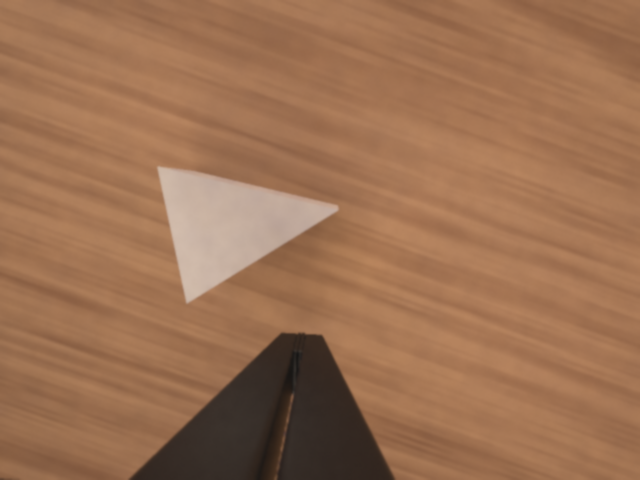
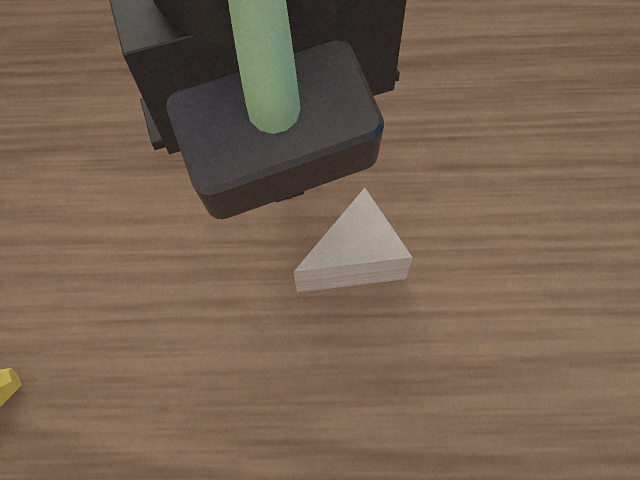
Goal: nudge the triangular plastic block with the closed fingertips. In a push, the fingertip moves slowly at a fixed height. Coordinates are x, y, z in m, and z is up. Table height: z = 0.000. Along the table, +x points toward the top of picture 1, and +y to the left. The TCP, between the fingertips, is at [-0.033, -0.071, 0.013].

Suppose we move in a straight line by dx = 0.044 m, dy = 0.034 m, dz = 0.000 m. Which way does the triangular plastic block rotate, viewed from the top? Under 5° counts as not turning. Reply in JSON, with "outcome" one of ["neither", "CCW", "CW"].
{"outcome": "CW"}
